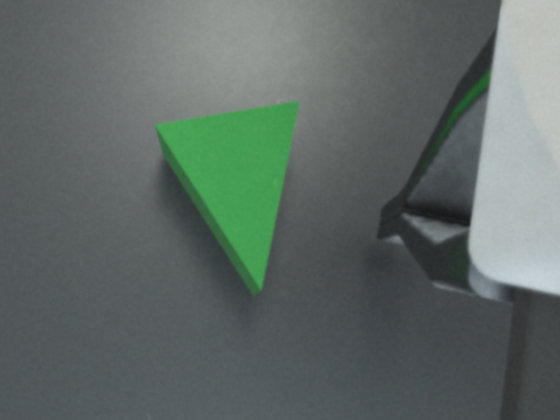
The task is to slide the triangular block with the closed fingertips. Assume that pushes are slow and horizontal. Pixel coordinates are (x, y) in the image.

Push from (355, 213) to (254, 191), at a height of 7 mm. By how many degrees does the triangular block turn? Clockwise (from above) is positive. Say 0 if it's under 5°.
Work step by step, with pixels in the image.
In the image, it goes mostly left.
The center of mass is at (236, 181). Projected to the push's height, it's at (234, 187).
The push's line passes through the center of mass.
Pushing left, through the center of mass, slides it with almost no turn.
Answer: 0
